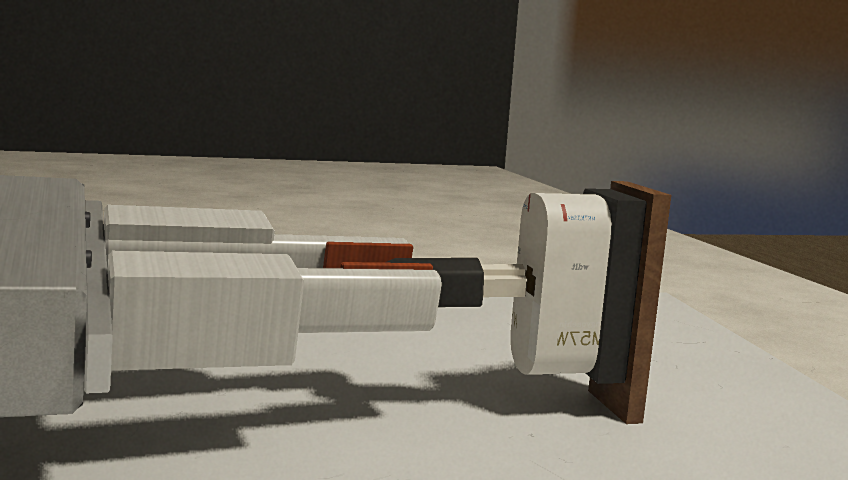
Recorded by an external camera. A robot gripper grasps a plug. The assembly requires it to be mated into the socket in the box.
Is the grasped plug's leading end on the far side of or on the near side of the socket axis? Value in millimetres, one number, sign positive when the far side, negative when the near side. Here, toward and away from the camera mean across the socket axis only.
-1.2
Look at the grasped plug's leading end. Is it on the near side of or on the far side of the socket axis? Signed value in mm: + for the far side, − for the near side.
-1.2
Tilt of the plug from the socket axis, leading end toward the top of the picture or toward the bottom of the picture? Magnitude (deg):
1° up
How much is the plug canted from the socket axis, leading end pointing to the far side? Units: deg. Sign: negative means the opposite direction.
-10
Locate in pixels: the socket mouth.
(528, 282)
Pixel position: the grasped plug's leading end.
(523, 281)
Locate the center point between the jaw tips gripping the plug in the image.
(417, 282)
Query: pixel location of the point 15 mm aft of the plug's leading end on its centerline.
(480, 281)
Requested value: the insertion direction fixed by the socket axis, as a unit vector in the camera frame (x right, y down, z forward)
[0.97, 0.01, 0.26]
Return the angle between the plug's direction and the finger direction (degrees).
18
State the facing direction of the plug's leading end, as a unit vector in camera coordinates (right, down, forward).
[1.00, -0.01, 0.09]
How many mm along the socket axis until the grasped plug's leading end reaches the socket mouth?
2.5 mm
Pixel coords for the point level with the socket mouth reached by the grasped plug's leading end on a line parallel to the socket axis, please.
(529, 281)
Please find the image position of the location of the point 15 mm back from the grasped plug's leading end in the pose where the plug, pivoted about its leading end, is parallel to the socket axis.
(482, 281)
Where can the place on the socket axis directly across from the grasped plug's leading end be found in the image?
(522, 282)
